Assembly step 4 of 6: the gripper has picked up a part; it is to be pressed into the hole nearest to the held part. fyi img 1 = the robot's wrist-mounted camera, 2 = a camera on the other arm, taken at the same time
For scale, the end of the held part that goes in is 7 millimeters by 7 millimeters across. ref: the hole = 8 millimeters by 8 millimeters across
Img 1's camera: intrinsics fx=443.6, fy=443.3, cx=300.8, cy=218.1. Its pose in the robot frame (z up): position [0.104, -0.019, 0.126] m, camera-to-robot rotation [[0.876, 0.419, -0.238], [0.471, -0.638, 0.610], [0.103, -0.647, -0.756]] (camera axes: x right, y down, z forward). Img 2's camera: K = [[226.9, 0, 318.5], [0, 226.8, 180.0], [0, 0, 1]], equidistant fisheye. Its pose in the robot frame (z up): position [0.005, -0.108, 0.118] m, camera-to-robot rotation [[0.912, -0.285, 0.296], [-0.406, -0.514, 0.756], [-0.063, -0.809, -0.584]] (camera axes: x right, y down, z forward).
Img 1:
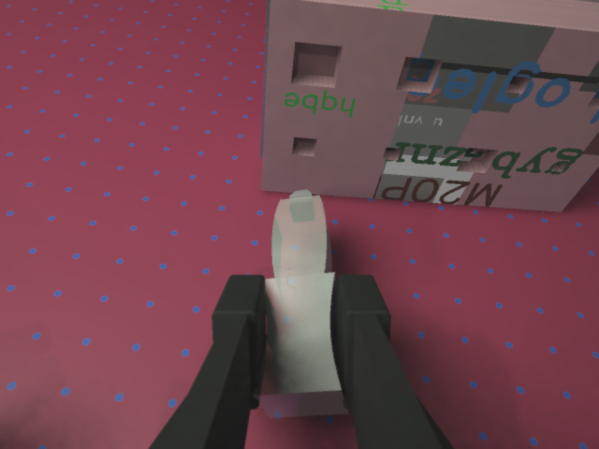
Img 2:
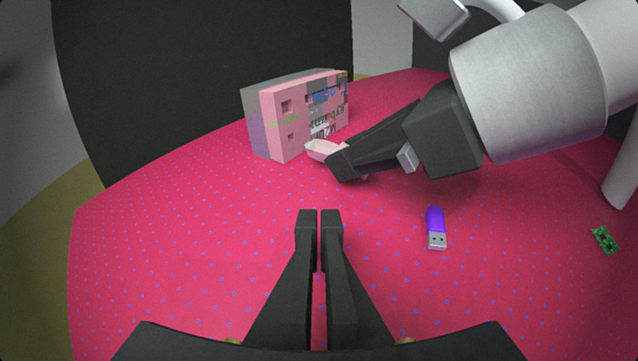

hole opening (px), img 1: (304, 146)
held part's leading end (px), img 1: (302, 193)
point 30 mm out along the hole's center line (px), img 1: (304, 211)
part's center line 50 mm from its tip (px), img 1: (302, 335)
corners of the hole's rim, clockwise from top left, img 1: (293, 137), (317, 138), (314, 156), (291, 154)
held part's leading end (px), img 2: (305, 145)
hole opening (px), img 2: (290, 137)
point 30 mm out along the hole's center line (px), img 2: (314, 144)
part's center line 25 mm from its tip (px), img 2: (326, 151)
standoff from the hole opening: 18.9 mm
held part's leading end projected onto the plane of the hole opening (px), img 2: (291, 141)
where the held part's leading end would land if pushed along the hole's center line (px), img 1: (302, 155)
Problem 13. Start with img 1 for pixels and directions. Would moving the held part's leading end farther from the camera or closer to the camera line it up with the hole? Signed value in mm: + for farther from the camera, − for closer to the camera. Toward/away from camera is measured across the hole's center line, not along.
-4.0
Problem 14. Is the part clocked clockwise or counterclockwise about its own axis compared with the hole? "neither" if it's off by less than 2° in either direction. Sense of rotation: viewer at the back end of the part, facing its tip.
counterclockwise
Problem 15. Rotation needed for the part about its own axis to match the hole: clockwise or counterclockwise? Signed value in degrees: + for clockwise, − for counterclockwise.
16
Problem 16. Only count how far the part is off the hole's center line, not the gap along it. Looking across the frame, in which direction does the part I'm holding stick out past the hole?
To the left.
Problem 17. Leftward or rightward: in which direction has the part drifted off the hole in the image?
Leftward
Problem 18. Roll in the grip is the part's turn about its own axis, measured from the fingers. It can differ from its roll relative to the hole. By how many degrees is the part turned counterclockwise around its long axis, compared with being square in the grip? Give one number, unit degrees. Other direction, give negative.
10
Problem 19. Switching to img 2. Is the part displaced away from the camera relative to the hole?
Yes
